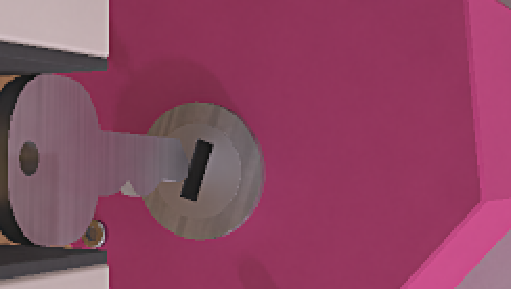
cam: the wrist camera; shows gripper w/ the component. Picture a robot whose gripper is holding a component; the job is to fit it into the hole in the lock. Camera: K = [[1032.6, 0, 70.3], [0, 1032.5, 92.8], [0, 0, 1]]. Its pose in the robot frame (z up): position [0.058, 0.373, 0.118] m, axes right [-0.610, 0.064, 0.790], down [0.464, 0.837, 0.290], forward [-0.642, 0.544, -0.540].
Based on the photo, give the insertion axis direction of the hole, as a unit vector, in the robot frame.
[-0.84, 0.53, 0.00]
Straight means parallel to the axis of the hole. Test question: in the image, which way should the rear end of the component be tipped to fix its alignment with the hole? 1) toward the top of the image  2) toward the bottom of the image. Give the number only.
2
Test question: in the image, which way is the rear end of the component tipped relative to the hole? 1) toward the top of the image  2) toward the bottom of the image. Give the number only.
1
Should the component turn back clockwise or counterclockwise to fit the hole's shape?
clockwise
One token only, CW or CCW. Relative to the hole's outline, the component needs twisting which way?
CW
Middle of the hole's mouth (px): (196, 170)
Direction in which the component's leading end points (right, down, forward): [0.53, 0.09, 0.84]
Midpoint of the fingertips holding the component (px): (40, 159)
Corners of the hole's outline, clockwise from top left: (197, 138), (213, 144), (196, 202), (180, 196)
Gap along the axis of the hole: 0.002 m
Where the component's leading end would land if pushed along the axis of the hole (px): (187, 168)
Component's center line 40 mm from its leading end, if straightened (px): (26, 170)
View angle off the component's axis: 26°
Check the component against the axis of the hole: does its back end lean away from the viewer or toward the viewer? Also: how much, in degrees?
Toward, 1°
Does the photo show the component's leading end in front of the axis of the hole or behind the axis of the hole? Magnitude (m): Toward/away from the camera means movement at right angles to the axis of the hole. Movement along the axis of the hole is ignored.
Behind, 0.002 m
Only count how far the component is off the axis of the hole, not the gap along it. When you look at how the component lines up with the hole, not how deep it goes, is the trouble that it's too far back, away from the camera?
Yes
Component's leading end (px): (181, 168)
